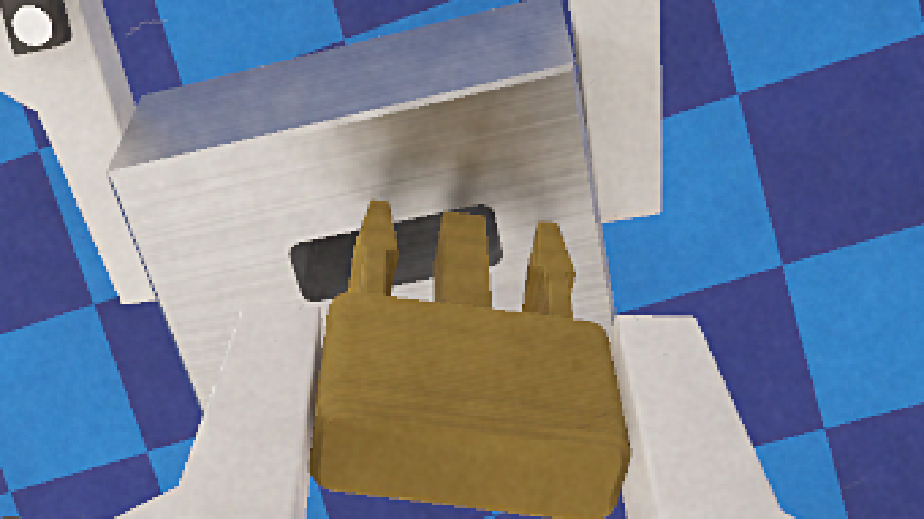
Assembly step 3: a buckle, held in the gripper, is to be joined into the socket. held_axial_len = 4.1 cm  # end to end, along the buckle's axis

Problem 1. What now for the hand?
Roll the buckle 21.3° counterclockwise, as seen from its rear end. Shift the buckle 7.3 mm left and 4.7 mm farther from the camera. Then push it straight in.
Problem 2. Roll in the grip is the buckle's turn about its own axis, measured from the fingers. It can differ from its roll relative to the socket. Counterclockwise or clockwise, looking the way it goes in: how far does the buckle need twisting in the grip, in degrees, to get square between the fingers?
counterclockwise, 6.2 degrees
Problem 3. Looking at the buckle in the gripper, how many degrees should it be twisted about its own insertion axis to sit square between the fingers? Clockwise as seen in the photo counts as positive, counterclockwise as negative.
-6.2°
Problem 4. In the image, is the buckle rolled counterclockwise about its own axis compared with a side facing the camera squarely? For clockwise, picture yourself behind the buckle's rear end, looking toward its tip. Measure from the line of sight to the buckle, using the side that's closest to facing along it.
no
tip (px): (458, 239)
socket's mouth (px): (395, 254)
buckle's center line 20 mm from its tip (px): (462, 336)
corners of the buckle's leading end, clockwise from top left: (369, 199), (559, 222), (545, 278), (361, 255)
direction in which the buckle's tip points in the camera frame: [0.08, -0.60, 0.80]
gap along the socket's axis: 5.1 mm
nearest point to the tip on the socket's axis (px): (393, 276)
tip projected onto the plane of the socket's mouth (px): (458, 218)
